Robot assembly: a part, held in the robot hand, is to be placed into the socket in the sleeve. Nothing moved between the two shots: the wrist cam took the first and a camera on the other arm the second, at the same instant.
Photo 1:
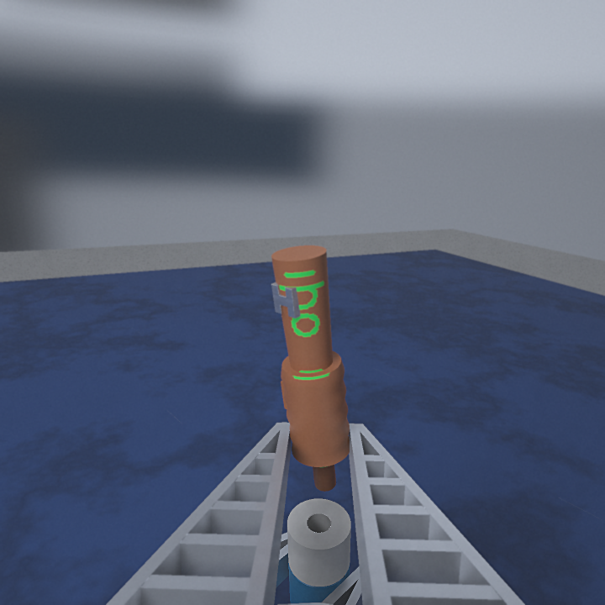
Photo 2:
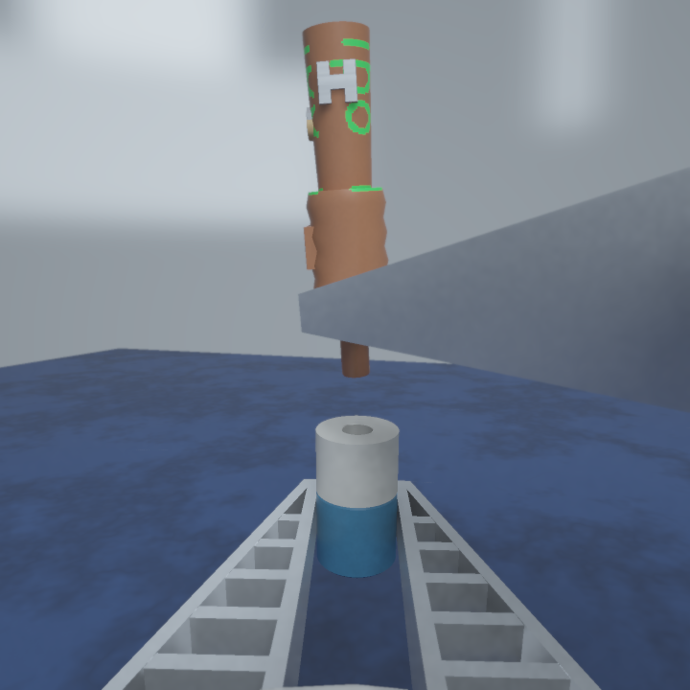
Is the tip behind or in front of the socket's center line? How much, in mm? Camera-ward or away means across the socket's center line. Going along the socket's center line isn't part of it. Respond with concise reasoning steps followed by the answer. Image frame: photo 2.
Photo 2: tip at [356, 373], socket at [357, 429]
Photo 1: tip at [325, 483], socket at [319, 522]
Let g be the gap along the axis, d the offset away from photo 2's camera, and s the offset to the right in photo 2
s ≈ -0.4 mm
In photo 2 it looks 12.3 mm out along the axis: 0.94 g + 0.35 d = 12.3
In photo 1 it looks 1.9 mm across the axis (right is positive): 0.69 d + 0.72 s = 1.9
Solving: g = 11.9 mm, d = 3.2 mm
So: 3.2 mm behind

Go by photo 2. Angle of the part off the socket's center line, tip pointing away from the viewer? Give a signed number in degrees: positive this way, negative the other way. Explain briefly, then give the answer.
If it were straight, the part would be seen about 76° from end-on
It's seen about 72° from end-on
Its back end leans 76 - 72 = 4° toward the viewer, so its tip points away from the viewer
So: 4

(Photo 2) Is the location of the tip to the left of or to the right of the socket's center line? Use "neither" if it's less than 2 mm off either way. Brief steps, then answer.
Tip at [356, 373], socket at [357, 429]
Gap along the axis ≈ 11.9 mm
Pushed straight in, it lands at [355, 424]
Its miss has a component of 1.8 px to the left
Scale that way ≈ 4.43 px/mm
Offset = 1.8 / 4.43 = 0.4 mm
So: neither

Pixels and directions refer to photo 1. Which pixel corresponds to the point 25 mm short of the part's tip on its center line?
[317, 410]

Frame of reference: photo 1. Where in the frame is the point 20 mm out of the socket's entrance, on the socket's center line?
[318, 467]

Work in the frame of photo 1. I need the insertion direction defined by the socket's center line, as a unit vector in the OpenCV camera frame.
[0.02, 0.93, 0.36]

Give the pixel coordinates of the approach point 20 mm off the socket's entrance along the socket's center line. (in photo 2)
[358, 340]

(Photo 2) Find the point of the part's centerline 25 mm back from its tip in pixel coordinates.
[349, 261]

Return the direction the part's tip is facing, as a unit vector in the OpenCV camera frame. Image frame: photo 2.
[0.06, 0.96, 0.26]

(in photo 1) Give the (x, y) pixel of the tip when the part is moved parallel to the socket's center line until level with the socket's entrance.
[325, 515]
